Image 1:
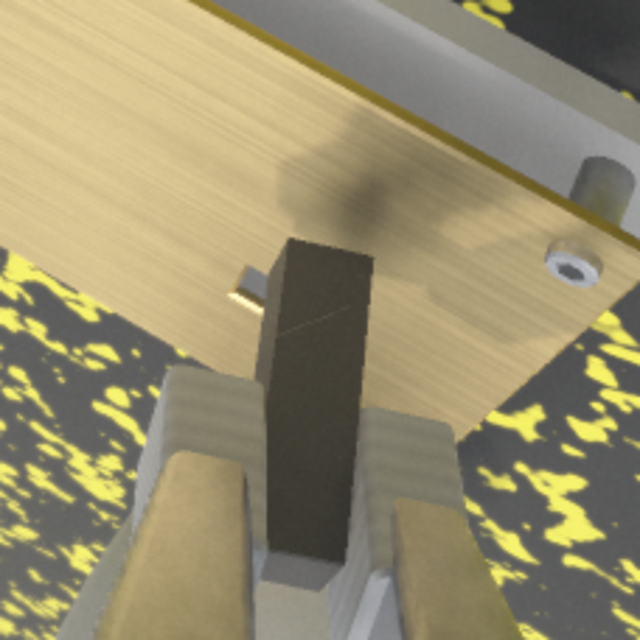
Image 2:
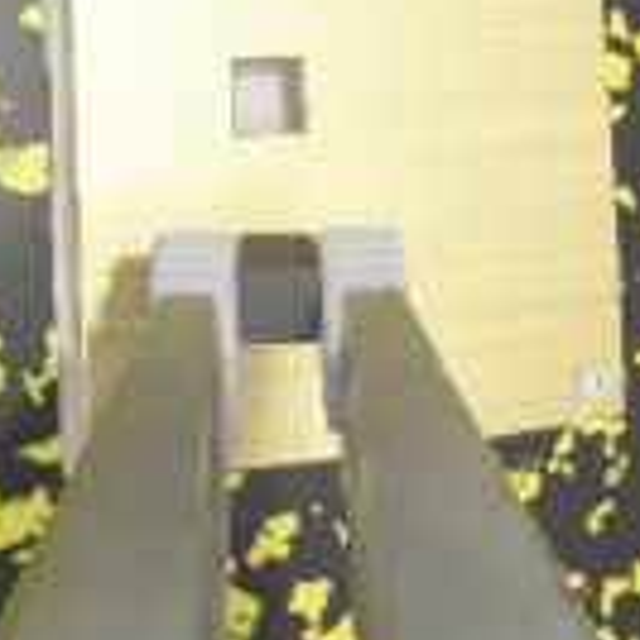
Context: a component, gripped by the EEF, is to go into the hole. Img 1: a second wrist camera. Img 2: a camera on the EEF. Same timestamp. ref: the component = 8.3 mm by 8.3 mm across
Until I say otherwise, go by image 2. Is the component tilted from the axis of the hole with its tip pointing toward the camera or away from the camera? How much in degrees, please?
Away, 18°
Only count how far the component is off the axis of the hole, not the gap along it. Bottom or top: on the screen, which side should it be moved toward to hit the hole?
top
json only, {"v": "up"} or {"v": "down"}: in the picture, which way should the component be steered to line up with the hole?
{"v": "up"}
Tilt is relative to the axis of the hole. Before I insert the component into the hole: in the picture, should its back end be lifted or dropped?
Lifted
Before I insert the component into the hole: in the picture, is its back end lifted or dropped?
Dropped
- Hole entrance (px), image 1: (278, 303)
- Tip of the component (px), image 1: (320, 263)
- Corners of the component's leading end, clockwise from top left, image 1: (288, 235), (374, 255), (351, 290), (268, 271)
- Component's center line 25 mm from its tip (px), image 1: (289, 534)
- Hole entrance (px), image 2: (270, 96)
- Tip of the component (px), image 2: (277, 264)
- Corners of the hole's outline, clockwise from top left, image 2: (232, 60), (303, 58), (307, 131), (235, 134)
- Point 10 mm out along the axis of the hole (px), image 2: (296, 92)
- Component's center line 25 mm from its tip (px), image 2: (279, 300)
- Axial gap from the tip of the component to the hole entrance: 3 mm
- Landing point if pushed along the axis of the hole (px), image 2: (270, 263)
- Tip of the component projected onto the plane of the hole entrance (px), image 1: (333, 237)
